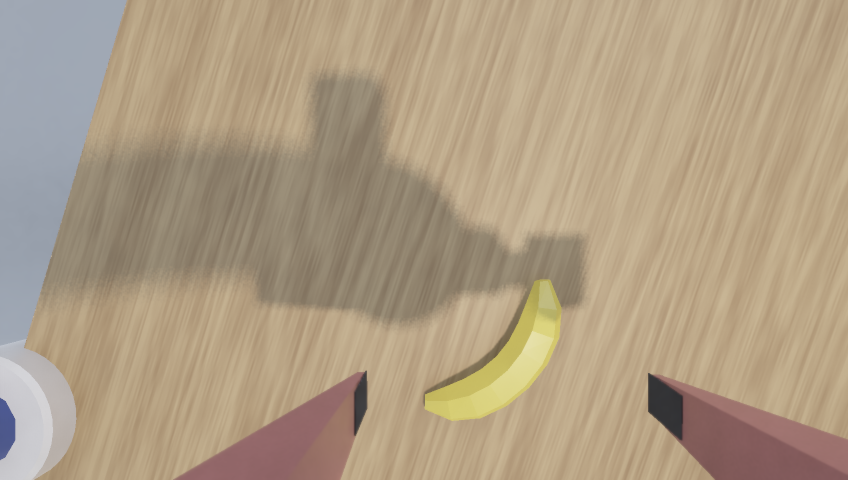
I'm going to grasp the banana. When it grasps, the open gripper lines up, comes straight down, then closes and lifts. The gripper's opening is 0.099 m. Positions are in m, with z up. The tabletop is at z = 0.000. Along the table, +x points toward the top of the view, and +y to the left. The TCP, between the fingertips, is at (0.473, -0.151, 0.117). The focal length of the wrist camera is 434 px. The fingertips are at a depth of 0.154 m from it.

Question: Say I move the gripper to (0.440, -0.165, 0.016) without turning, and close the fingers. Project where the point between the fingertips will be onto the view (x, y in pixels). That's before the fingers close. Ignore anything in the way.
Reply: (505, 385)

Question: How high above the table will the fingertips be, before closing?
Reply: 0.016 m

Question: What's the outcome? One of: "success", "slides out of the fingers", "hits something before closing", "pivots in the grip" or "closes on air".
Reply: slides out of the fingers
